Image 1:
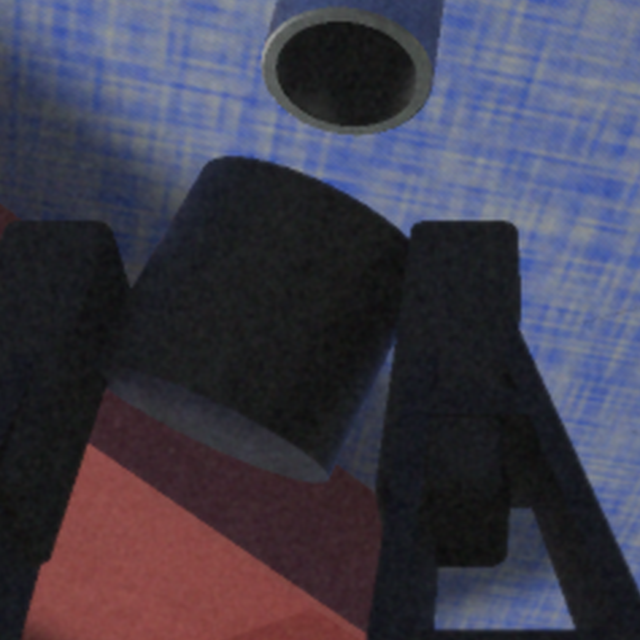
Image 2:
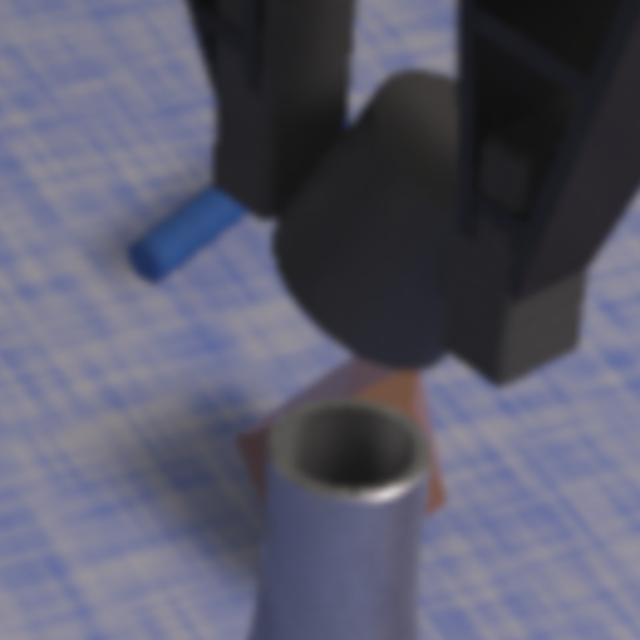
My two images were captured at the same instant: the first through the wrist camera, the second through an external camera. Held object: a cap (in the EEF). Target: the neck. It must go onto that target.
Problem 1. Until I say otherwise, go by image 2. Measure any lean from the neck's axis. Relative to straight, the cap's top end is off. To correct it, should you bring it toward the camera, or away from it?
away
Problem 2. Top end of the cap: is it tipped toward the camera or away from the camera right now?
toward
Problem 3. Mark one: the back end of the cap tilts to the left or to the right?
right
